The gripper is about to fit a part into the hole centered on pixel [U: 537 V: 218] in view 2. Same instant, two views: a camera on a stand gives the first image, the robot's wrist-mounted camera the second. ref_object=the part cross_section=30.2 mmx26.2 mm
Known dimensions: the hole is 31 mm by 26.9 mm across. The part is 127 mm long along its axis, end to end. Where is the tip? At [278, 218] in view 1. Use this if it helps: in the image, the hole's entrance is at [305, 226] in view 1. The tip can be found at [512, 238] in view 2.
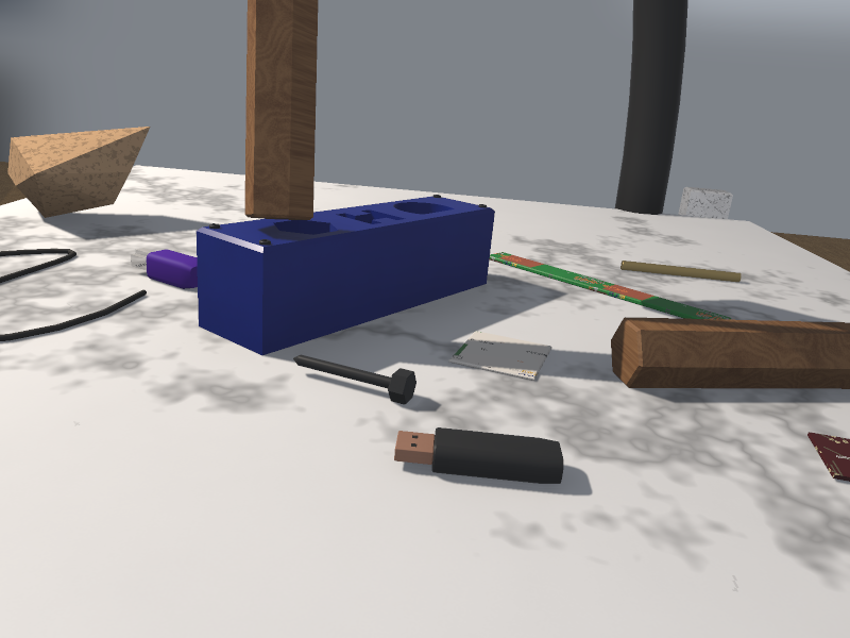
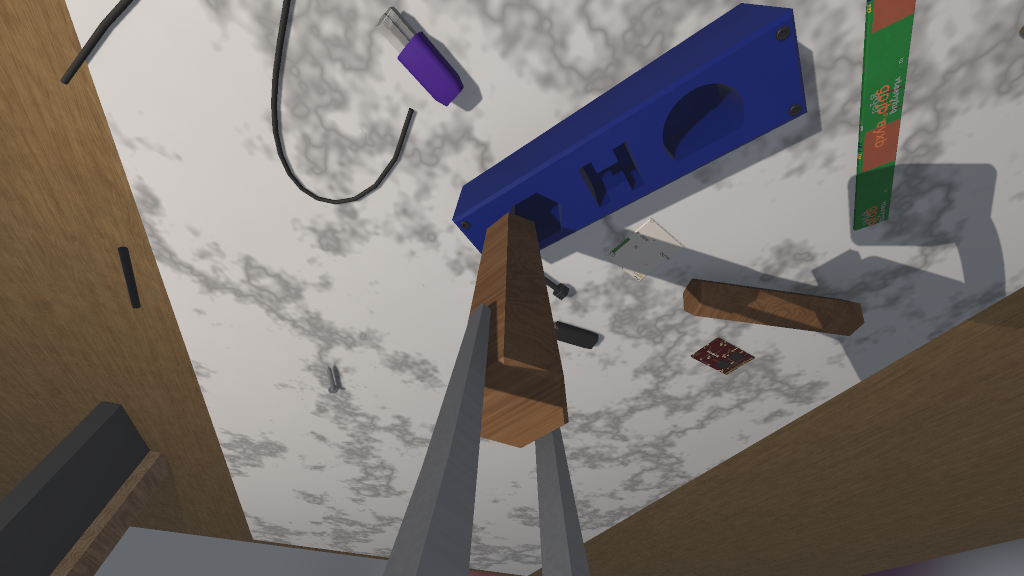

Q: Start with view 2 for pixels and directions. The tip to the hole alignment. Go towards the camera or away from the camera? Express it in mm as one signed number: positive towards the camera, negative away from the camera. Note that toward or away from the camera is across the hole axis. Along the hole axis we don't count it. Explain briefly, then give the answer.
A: View 2: tip at [512, 238], hole at [537, 218]
View 1: tip at [278, 218], hole at [305, 226]
Let g be the gap along the axis, d the offset away from view 2's camera, and s the offset to the right in view 2
s ≈ -13.4 mm
In view 2 it looks 9.9 mm out along the axis: 0.49 g + 0.87 d + 0.06 s = 9.9
In view 1 it looks 2.9 mm out along the axis: 0.98 g - 0.22 d + 0.04 s = 2.9
Solving: g = 5.6 mm, d = 9.2 mm
=> +9.2
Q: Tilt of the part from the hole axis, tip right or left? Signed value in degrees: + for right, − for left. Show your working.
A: Tip at [512, 238]
50 mm back along its center line: [512, 275]
If it were straight, that would be at [509, 298]
The difference has a component of 3.9 px right
At about 2.26 px/mm, that's 3.9 / 2.26 = 1.7 mm
Its rear end leans asin(1.7 / 50) = 2° that way, so its tip points left
=> -2
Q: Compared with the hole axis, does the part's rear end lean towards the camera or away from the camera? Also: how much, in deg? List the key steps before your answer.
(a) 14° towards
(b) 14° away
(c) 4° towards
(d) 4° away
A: Tip at [512, 238]
50 mm back along its center line: [512, 275]
If it were straight, that would be at [509, 298]
The difference has a component of 20.4 px towards the camera
At about 1.72 px/mm, that's 20.4 / 1.72 = 11.9 mm
Its rear end leans asin(11.9 / 50) = 14° that way, so its tip points away from the camera
=> a
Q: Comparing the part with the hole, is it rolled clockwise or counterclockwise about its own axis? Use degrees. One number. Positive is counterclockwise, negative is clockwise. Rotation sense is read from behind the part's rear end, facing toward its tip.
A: +5
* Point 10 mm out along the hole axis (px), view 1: [306, 205]
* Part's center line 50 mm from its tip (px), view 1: [280, 101]
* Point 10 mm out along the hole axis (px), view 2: [537, 228]
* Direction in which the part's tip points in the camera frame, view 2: [0.00, -0.45, 0.89]
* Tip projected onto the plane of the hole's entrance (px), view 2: [512, 232]
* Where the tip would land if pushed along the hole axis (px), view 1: [278, 231]
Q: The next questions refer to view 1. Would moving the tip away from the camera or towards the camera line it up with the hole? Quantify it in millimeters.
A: Away, 11.1 mm
